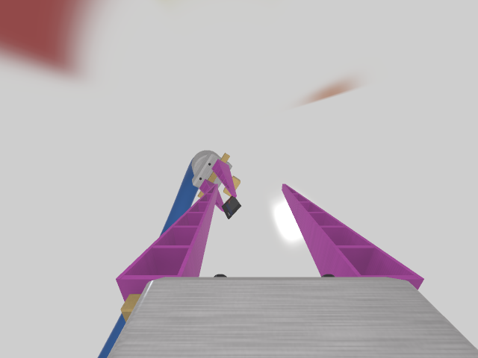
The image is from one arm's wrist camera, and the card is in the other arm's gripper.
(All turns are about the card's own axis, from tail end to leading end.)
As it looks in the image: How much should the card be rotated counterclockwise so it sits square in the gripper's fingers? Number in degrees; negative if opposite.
10.5
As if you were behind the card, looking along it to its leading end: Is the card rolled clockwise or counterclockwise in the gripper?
Counterclockwise
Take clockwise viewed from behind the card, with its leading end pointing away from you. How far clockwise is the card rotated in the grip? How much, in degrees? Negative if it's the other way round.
-10.5
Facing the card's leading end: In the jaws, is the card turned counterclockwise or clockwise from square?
Clockwise
